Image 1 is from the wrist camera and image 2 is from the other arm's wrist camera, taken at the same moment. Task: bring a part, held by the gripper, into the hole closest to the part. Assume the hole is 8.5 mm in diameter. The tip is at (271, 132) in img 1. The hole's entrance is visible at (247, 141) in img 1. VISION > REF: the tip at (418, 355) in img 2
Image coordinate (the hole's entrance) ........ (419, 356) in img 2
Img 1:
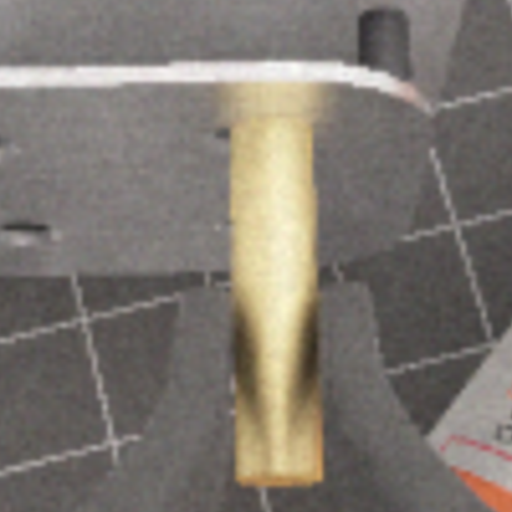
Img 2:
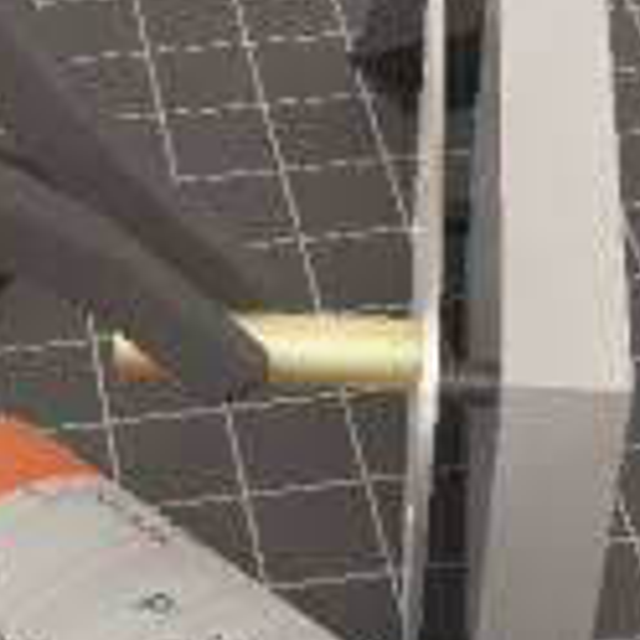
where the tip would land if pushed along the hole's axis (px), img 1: (270, 131)
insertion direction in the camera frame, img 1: [-0.02, -0.96, 0.27]
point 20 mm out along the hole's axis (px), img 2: (250, 348)
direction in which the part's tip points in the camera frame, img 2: [1.00, 0.05, 0.01]
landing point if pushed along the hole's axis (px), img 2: (420, 355)
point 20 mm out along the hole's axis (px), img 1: (251, 331)
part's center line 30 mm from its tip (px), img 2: (161, 343)
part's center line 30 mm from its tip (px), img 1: (278, 427)
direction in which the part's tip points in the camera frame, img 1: [-0.02, -0.96, 0.27]

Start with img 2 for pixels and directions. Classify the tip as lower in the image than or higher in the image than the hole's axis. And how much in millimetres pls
0 mm
